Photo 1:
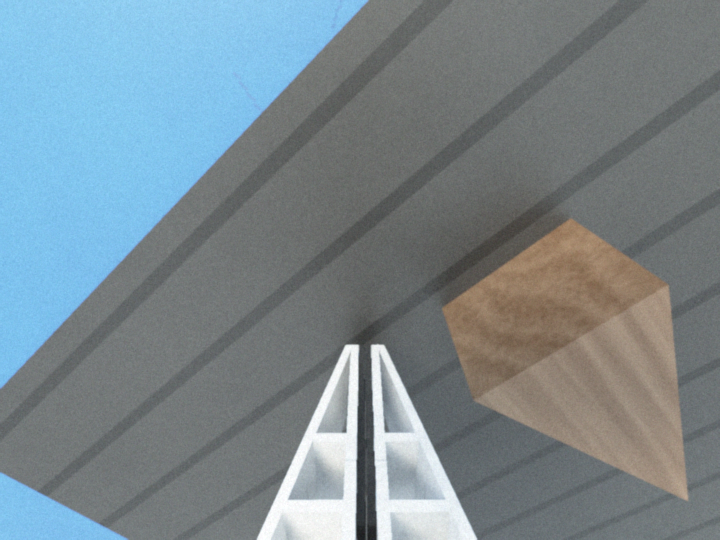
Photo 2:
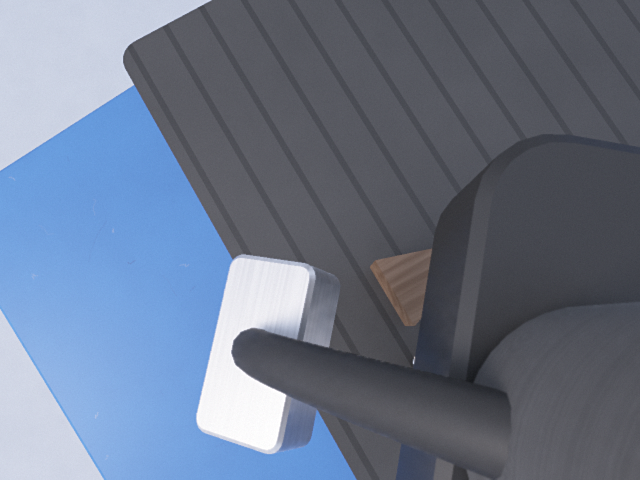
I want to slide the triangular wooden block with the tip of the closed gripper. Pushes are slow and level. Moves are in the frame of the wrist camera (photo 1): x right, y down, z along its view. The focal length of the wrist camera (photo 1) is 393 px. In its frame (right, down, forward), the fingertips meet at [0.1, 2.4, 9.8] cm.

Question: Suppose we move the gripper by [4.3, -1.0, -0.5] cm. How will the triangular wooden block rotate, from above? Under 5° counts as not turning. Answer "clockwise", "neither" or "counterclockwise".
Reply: clockwise
